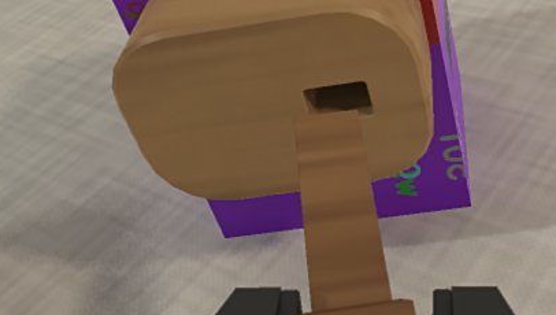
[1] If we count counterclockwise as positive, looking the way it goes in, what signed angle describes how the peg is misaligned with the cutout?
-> -10°

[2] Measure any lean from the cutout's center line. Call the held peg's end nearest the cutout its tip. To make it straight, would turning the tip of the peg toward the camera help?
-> No

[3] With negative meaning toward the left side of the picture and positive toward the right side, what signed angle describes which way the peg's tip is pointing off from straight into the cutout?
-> -10°

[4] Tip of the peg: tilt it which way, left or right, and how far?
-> 10° to the right

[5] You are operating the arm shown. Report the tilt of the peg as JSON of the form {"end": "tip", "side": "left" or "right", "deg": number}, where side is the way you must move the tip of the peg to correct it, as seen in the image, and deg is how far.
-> {"end": "tip", "side": "right", "deg": 10}

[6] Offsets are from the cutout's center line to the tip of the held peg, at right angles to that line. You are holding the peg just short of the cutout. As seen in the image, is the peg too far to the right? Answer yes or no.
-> No

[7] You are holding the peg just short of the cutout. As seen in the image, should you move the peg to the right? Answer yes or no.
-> Yes

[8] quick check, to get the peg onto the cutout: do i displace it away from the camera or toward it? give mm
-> away from the camera, 5 mm

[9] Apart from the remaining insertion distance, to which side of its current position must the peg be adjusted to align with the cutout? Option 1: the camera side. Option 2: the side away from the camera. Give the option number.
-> 2

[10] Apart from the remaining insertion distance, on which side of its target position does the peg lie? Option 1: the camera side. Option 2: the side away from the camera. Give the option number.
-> 1
